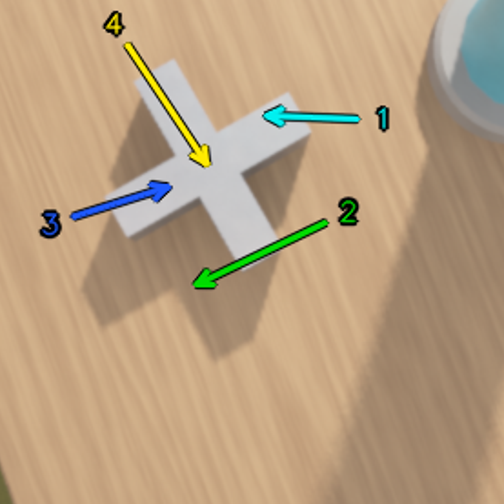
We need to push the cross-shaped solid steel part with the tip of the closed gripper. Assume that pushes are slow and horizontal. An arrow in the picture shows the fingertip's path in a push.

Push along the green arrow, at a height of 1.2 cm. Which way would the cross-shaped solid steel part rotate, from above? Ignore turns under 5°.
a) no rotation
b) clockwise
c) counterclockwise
b
